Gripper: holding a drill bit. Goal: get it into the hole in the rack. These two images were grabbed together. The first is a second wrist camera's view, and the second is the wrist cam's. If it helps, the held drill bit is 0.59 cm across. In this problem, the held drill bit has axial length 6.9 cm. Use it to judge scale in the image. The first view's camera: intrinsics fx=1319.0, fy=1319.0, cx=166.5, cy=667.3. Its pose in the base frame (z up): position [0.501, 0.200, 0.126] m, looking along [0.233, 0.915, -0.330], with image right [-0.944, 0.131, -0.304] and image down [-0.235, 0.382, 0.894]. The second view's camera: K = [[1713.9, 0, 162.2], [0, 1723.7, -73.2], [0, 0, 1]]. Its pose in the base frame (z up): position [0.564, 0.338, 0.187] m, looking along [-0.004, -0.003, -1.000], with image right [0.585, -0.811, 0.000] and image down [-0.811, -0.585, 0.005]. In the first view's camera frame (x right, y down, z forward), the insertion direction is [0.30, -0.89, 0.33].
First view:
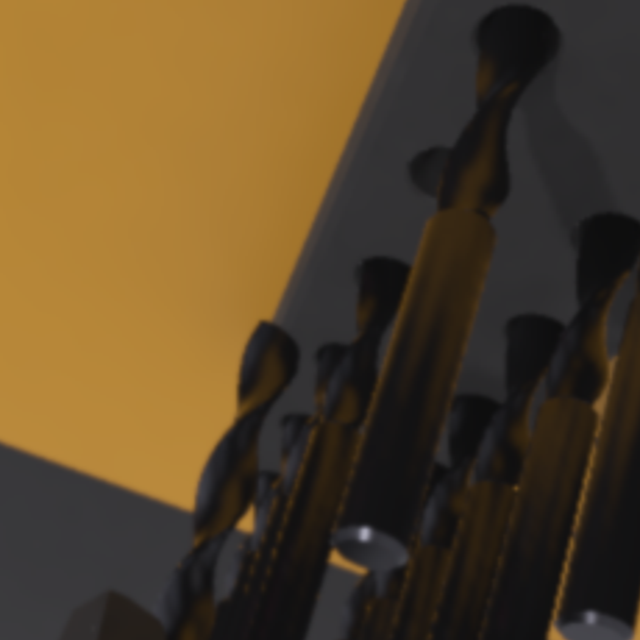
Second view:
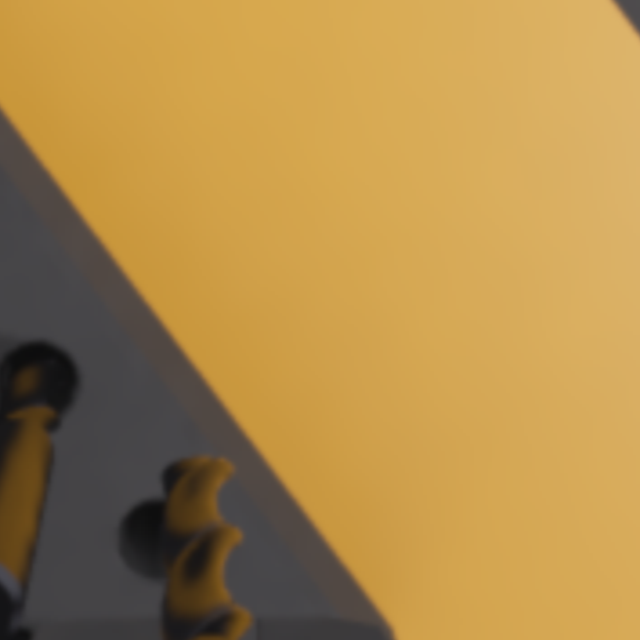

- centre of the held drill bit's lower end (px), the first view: [279, 336]
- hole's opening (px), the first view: [444, 177]
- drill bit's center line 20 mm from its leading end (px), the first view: [221, 506]
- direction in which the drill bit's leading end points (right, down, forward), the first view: [0.30, -0.89, 0.33]
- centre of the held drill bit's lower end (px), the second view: [197, 473]
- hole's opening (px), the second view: [156, 541]
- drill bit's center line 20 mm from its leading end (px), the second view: [203, 567]
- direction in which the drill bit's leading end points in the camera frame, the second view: [0.00, 0.00, 1.00]
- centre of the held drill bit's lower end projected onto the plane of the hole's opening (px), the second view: [193, 406]
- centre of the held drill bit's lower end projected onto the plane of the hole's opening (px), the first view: [328, 190]
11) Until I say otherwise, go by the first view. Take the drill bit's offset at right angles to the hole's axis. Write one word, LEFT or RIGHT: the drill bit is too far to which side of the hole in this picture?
LEFT
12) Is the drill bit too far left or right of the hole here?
left
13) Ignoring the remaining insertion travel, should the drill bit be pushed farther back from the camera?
No.
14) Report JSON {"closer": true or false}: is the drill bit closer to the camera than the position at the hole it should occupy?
{"closer": false}
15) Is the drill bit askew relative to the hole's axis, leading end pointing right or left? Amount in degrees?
0.0 deg
